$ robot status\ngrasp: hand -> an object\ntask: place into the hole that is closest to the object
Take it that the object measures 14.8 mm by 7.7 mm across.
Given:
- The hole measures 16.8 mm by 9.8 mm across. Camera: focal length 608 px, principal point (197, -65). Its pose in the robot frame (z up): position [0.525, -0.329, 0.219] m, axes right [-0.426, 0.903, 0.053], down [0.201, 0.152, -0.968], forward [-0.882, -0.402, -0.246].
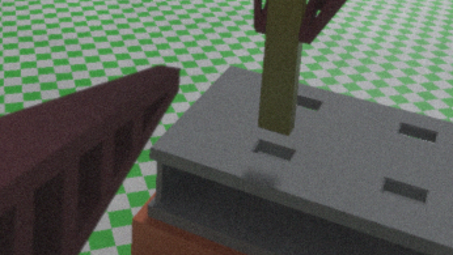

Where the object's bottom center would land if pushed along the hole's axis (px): (273, 149)
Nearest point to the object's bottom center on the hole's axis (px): (275, 129)
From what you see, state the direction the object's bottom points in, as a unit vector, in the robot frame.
[0.00, 0.00, -1.00]
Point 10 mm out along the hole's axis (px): (275, 131)
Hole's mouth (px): (273, 150)
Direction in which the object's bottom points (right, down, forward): [-0.05, 0.97, 0.25]
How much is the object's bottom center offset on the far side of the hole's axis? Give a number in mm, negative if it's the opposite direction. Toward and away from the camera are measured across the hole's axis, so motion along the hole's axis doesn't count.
1.0
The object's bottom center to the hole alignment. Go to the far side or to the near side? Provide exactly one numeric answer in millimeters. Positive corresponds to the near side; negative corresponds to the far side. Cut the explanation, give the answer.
1.0
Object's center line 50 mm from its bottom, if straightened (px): (285, 25)
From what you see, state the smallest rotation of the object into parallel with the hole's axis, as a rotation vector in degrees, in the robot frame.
[0, 0, 0]
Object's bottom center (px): (275, 128)
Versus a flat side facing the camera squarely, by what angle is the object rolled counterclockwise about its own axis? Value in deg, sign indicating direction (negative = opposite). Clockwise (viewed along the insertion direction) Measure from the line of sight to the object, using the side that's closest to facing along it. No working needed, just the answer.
-15
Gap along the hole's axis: 10.7 mm
